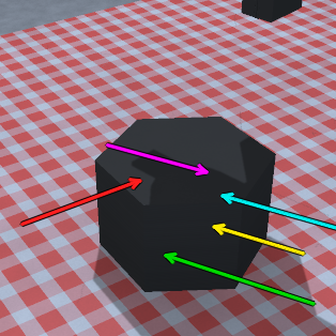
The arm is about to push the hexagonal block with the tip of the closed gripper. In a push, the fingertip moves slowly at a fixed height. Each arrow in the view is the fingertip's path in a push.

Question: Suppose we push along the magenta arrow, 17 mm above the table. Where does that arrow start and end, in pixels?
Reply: From (107, 145) to (206, 172)

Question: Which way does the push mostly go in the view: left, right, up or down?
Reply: right

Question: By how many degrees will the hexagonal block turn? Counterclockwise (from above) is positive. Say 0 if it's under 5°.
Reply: -28
